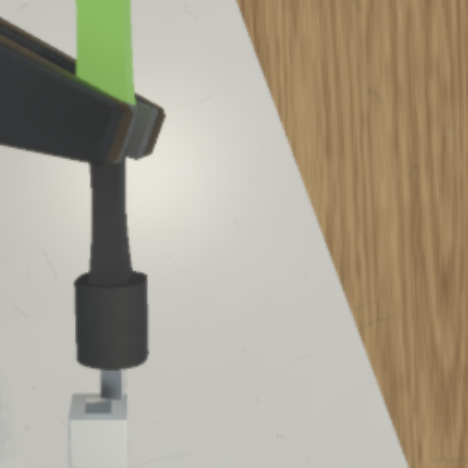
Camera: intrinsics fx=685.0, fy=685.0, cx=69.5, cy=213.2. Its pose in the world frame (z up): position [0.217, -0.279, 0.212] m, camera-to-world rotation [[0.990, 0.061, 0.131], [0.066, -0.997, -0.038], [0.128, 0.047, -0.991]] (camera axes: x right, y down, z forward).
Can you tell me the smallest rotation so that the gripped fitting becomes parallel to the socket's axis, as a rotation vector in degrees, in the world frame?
[0, 0, 0]
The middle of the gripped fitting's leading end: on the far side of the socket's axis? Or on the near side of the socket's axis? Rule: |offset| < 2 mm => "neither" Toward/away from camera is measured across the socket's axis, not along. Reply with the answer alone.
Far side
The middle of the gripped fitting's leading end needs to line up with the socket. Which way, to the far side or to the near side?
Near side
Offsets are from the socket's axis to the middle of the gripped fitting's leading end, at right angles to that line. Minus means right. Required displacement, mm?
2.1 mm
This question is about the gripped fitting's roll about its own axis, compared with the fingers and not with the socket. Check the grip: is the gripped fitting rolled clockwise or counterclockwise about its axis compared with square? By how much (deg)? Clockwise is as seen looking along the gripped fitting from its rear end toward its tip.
Counterclockwise, 8.0 degrees
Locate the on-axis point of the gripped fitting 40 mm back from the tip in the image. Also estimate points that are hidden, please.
[106, 88]
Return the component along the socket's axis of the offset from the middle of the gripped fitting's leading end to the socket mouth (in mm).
0.4 mm
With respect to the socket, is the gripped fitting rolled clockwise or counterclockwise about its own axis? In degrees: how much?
Clockwise, 9.0 degrees
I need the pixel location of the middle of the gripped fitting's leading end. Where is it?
[114, 393]
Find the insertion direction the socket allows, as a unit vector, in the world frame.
[0.11, -0.99, -0.06]
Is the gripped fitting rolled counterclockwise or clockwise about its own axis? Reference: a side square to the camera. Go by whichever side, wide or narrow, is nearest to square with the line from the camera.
Clockwise
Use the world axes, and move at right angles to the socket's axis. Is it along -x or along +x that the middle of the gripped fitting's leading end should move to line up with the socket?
-x
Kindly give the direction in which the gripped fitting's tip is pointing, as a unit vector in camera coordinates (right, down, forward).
[0.03, 0.99, 0.11]
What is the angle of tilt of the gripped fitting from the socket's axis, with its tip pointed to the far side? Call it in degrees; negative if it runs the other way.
0.0
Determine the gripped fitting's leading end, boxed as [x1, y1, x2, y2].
[100, 387, 126, 400]
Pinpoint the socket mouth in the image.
[98, 405]
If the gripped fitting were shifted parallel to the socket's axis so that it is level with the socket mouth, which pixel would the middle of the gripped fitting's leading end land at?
[114, 396]
